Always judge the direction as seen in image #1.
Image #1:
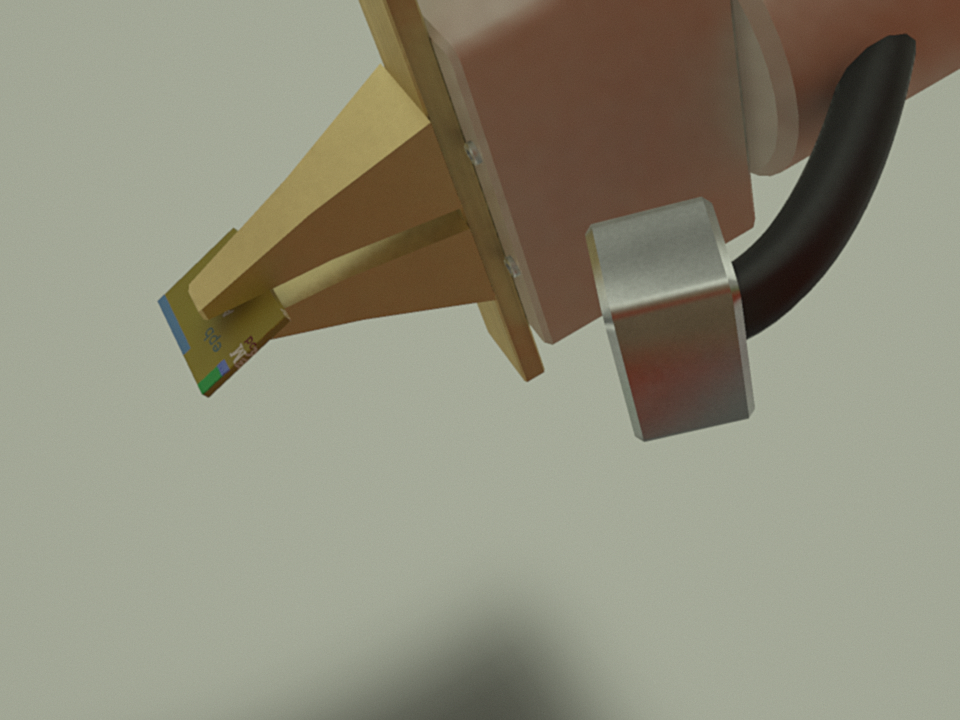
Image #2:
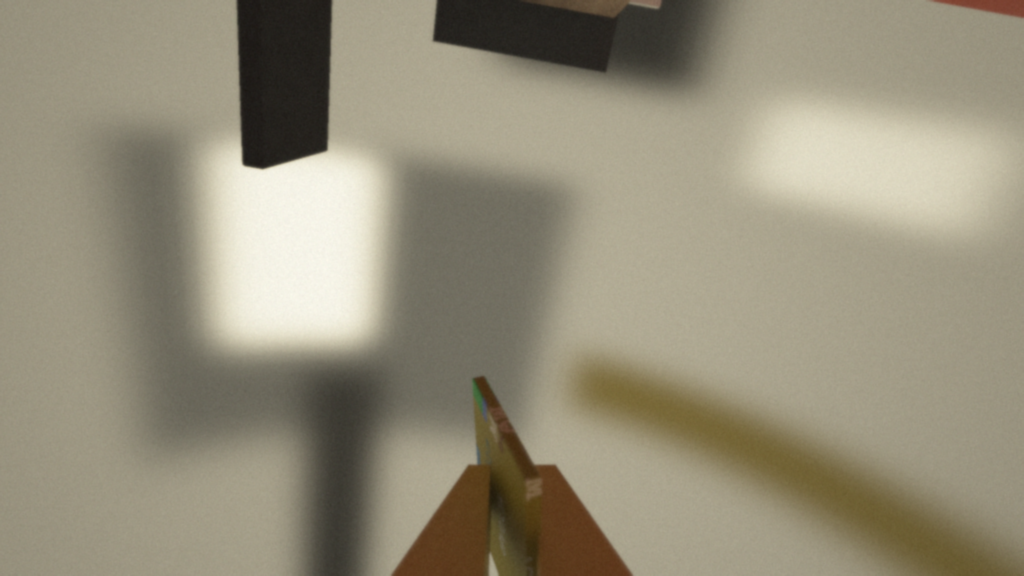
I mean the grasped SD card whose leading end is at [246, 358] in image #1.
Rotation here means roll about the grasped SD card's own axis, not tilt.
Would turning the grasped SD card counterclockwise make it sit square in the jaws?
No

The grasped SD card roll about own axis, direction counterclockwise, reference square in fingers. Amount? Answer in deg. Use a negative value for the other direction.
19
